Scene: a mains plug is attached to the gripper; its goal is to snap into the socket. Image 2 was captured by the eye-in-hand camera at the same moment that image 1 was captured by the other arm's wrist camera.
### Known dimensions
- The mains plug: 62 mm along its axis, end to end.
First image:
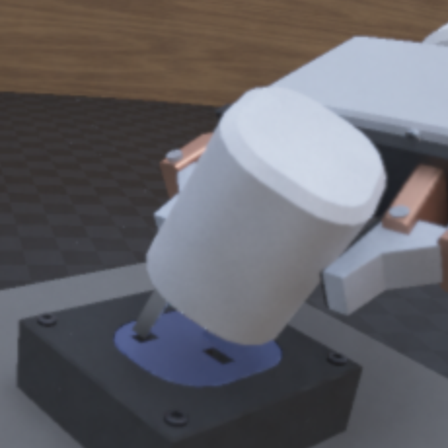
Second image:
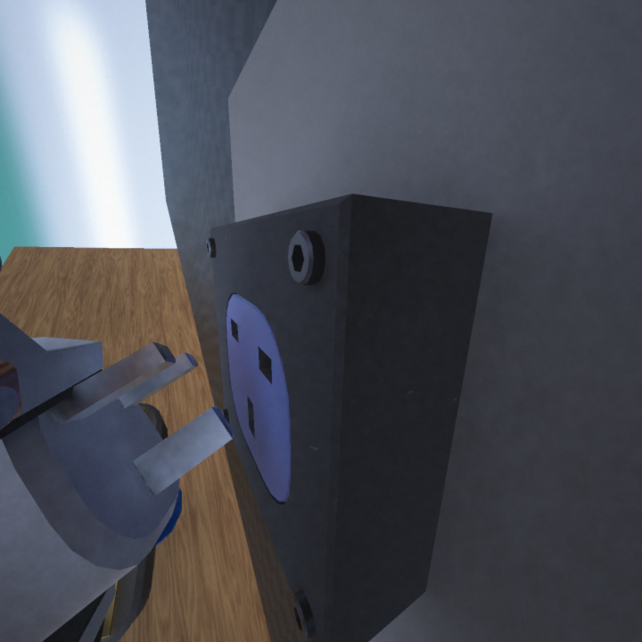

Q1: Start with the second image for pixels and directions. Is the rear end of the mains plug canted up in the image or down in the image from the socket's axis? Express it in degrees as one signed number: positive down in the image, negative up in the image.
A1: 23
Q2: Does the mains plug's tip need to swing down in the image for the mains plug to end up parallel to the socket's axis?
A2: Yes
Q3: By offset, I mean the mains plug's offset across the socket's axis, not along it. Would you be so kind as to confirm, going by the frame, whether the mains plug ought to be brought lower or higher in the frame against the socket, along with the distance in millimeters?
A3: Lower, 0.9 mm
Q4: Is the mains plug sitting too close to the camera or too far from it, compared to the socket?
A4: Too far
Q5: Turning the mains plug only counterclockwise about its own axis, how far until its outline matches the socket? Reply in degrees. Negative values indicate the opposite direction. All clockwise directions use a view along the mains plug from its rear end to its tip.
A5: -30
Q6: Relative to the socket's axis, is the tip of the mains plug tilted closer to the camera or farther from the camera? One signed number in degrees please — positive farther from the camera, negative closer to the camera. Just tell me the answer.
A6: -15
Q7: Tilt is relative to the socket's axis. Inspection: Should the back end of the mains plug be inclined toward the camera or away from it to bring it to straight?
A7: The back end should be inclined 15° toward the camera.
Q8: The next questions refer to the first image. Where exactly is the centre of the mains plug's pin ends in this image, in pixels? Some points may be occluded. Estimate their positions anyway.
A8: [192, 324]
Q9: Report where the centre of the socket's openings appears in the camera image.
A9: [199, 343]
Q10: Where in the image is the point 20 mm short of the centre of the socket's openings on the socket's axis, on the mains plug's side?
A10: [210, 274]
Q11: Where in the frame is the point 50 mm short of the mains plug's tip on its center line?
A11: [286, 183]
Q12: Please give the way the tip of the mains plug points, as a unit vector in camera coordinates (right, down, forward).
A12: [-0.43, 0.62, 0.66]
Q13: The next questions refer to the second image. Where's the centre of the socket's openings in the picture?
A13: [249, 386]
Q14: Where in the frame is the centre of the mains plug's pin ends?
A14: [206, 391]
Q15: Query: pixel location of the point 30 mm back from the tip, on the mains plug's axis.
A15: [59, 488]
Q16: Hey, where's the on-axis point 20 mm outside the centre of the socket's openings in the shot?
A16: [138, 411]
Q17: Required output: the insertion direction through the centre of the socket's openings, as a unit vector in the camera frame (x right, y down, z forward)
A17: [0.87, -0.11, 0.49]
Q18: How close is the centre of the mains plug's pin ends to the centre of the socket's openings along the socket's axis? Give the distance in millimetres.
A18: 8.1 mm
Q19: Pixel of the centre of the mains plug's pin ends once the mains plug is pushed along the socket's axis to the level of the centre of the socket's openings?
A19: [242, 383]
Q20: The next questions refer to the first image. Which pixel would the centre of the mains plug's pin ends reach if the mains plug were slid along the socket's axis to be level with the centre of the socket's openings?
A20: [188, 351]
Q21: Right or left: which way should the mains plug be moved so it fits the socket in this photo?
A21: right
